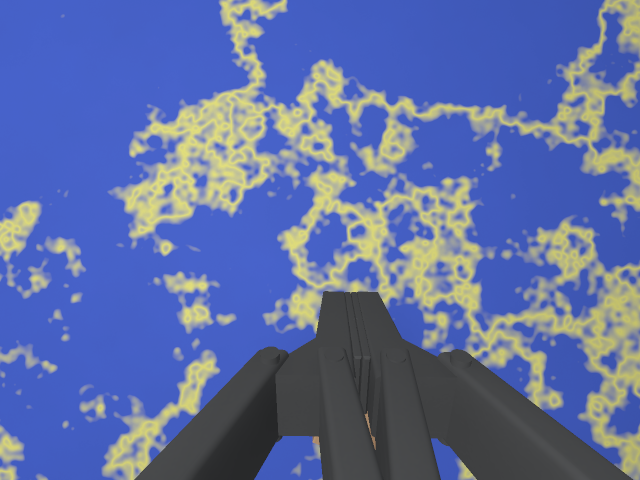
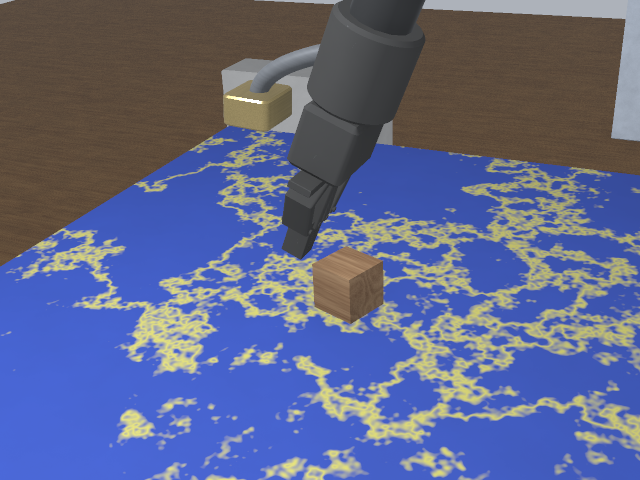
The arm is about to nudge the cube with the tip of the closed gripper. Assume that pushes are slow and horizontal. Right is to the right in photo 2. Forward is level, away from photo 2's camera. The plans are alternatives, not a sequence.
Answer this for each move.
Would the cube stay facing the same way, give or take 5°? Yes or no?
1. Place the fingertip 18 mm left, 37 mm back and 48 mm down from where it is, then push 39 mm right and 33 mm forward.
No
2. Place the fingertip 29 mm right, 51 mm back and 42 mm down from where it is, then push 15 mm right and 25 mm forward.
No
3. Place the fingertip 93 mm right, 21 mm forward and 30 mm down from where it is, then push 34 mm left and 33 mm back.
No
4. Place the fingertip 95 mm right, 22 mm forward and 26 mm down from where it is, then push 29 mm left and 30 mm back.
No
